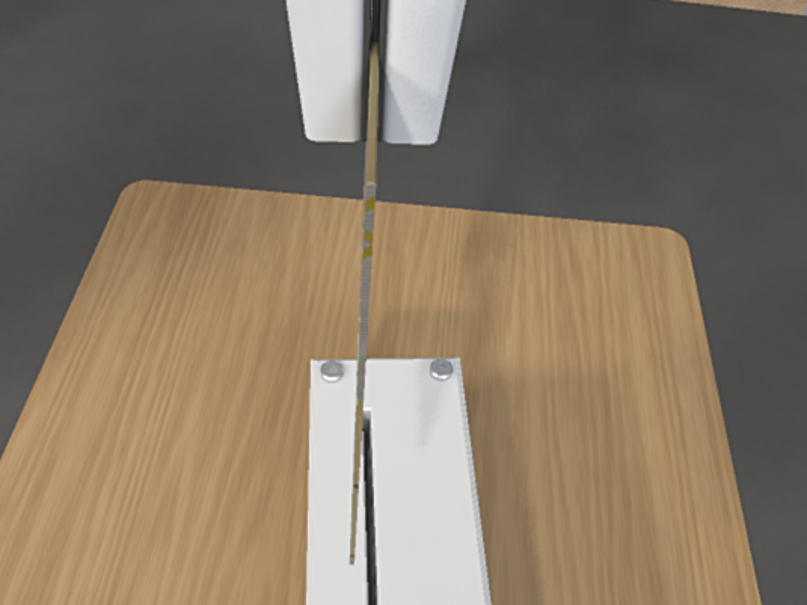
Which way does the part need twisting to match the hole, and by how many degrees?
Counterclockwise, 3°
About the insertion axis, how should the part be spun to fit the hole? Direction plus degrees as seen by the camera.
CCW 3°
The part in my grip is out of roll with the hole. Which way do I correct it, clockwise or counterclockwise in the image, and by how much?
Counterclockwise, by 3°.
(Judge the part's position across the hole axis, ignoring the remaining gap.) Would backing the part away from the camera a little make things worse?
No
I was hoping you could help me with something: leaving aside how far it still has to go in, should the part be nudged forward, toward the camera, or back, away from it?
back
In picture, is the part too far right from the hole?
No
